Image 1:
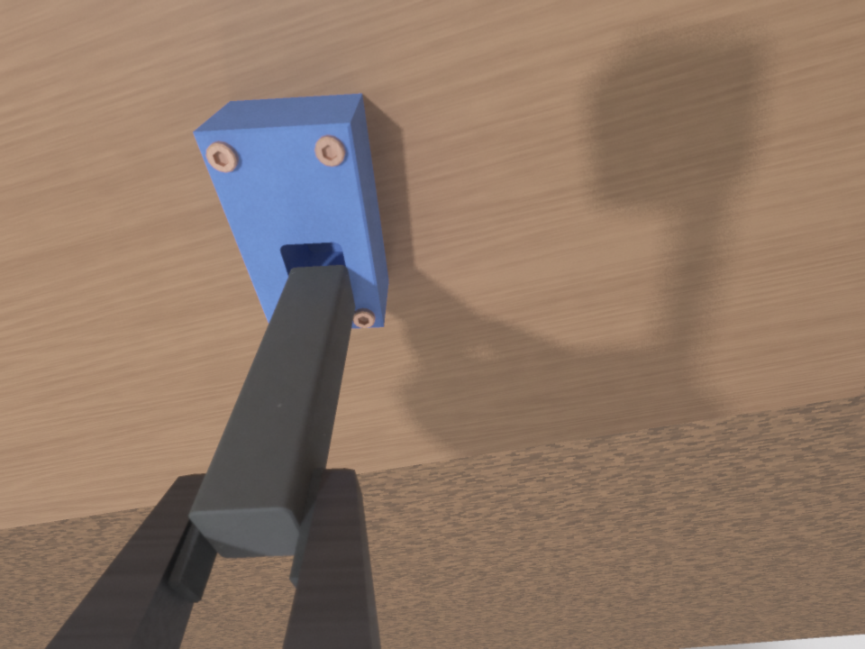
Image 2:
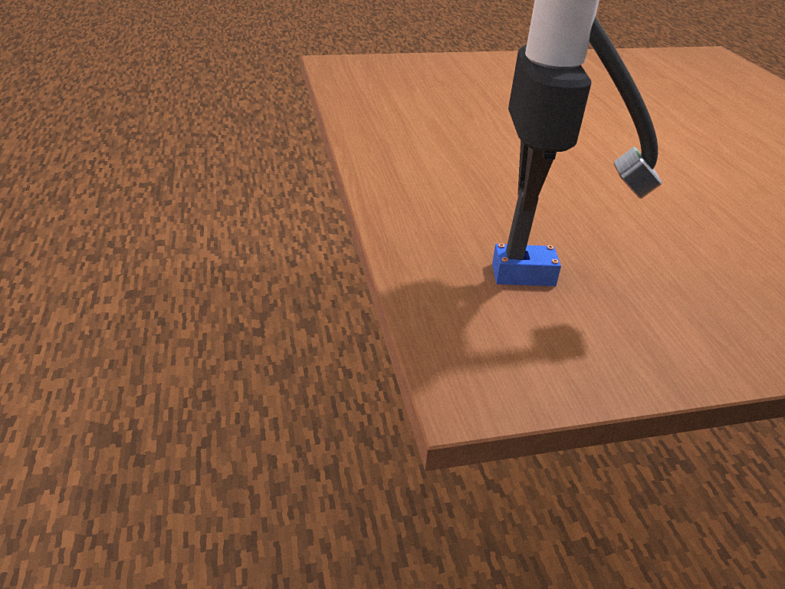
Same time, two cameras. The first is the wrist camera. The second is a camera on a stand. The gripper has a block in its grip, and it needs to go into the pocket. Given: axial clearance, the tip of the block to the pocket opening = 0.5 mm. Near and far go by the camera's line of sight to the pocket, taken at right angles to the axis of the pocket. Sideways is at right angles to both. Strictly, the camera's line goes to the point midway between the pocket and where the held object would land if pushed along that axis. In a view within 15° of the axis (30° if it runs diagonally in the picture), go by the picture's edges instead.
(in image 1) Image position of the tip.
(324, 289)

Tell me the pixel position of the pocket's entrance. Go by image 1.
(316, 269)

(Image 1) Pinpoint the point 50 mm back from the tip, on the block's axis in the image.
(284, 426)

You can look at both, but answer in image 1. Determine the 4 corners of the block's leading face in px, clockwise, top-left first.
(289, 267), (347, 263), (356, 310), (303, 313)

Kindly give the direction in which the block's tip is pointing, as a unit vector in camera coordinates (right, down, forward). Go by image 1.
[-0.03, -0.63, 0.77]

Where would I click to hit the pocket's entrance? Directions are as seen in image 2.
(520, 255)

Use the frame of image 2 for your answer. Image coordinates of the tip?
(514, 254)

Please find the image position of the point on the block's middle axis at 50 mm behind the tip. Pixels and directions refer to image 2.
(524, 213)

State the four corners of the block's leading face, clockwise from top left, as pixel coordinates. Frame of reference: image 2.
(505, 249), (521, 250), (523, 260), (507, 259)

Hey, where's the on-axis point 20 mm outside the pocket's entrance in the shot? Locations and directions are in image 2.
(524, 238)

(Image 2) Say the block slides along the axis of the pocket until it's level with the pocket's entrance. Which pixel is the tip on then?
(514, 255)

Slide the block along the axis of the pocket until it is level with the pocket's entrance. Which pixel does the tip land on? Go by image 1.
(324, 288)

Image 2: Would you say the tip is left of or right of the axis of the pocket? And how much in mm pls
Left, 6 mm

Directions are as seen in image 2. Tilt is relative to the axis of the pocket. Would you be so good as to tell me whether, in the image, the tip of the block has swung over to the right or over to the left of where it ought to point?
It has swung 2° over to the left.

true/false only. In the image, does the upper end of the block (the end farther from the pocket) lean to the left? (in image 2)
false

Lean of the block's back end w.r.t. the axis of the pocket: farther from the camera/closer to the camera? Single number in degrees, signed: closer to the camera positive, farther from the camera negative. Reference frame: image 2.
0

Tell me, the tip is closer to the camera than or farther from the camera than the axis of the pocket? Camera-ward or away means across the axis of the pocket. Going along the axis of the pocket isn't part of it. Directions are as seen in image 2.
Closer

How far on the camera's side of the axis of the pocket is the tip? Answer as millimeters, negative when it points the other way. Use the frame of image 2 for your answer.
3

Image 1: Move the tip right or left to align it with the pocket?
Left
